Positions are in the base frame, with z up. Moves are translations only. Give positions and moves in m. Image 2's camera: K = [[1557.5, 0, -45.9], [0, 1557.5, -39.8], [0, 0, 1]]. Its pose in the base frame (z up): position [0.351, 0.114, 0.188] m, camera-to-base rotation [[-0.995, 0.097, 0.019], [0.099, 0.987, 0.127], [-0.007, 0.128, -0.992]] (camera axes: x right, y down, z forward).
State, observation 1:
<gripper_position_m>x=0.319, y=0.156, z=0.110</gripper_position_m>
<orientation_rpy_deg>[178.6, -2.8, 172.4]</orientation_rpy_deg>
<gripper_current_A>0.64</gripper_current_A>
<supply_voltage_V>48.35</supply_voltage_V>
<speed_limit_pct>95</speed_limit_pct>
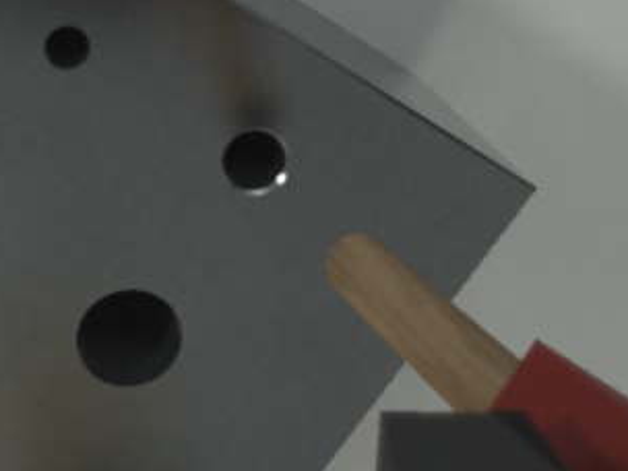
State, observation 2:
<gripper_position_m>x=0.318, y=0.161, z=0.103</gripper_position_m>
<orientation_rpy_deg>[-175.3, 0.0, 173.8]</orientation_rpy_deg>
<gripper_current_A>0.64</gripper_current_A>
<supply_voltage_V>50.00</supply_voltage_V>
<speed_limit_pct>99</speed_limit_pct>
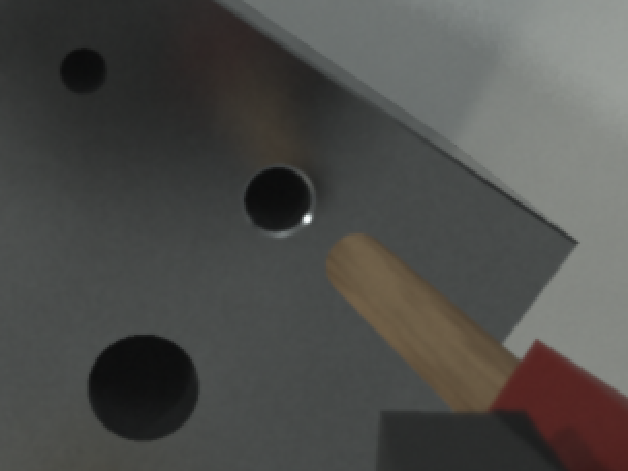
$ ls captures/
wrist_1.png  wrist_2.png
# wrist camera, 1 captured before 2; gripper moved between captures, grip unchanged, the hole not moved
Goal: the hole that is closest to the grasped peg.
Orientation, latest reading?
[-175.3, 0.0, 173.8]
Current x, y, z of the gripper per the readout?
x=0.318, y=0.161, z=0.103
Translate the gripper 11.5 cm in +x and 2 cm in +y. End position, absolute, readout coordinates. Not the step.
x=0.433, y=0.181, z=0.103
